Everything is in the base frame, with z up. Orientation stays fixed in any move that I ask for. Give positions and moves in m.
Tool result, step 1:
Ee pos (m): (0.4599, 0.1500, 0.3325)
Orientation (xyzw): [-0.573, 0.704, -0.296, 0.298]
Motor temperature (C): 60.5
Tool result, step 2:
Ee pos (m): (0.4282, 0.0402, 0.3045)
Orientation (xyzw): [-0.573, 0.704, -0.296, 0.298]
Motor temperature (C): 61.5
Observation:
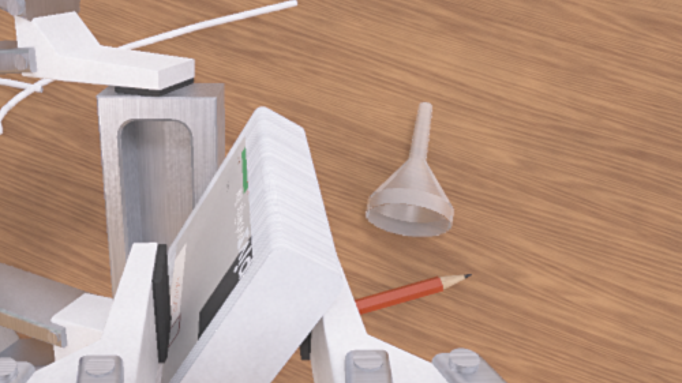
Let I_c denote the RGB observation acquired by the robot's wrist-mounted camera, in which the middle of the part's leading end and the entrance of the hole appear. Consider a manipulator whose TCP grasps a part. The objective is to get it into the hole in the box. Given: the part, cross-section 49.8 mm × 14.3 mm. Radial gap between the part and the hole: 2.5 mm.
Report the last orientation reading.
[-0.573, 0.704, -0.296, 0.298]
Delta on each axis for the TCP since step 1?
(-0.0317, -0.1098, -0.0280)
